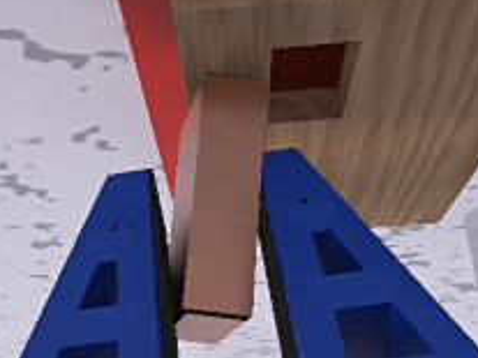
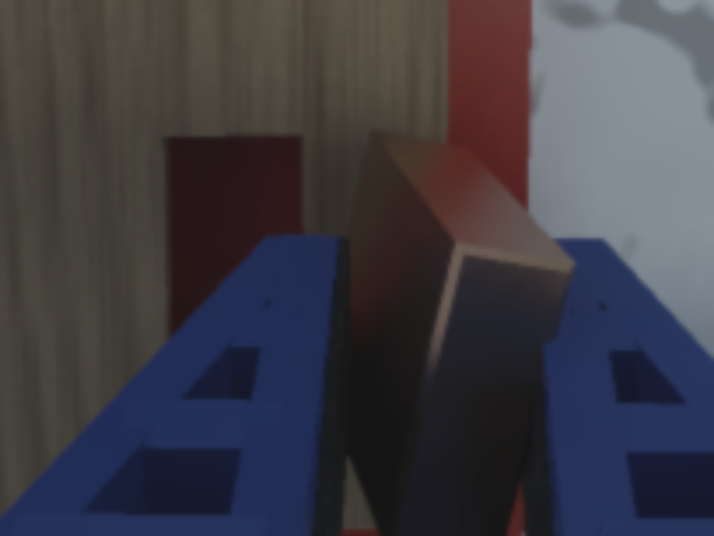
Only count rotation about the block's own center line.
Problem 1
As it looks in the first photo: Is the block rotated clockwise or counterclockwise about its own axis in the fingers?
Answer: Clockwise

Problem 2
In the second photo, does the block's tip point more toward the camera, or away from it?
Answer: Away
